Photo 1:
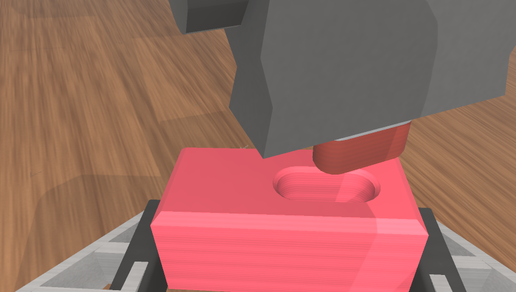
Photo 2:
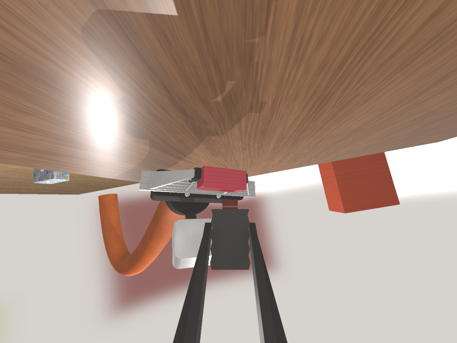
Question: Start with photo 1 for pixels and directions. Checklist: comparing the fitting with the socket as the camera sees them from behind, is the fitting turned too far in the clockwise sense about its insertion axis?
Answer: No
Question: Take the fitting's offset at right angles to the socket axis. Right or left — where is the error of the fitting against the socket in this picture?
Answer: Right
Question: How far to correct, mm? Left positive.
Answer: 4 mm
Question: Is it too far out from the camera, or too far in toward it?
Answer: Too far in toward the camera, 2 mm.
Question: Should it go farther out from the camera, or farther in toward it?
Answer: Farther out from the camera, 2 mm.
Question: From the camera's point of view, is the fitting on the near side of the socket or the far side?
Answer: The near side.
